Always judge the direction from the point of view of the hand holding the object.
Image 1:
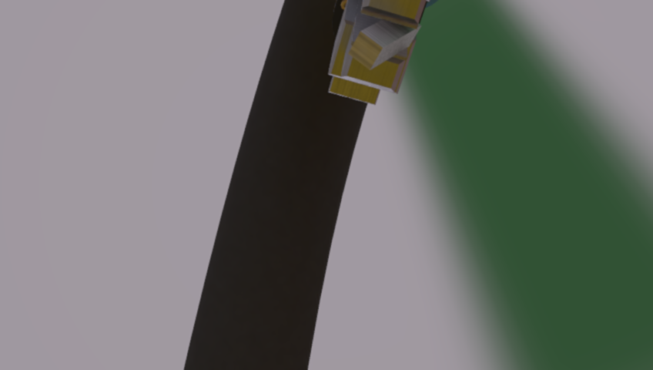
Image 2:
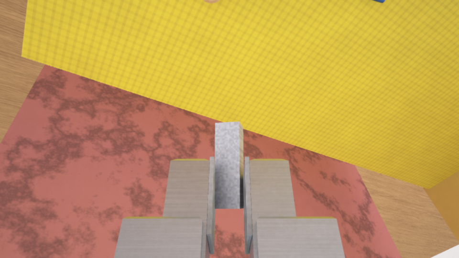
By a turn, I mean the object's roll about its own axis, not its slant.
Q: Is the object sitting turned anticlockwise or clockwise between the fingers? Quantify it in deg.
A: 11° anticlockwise
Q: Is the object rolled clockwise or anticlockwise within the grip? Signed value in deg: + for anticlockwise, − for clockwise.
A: 11
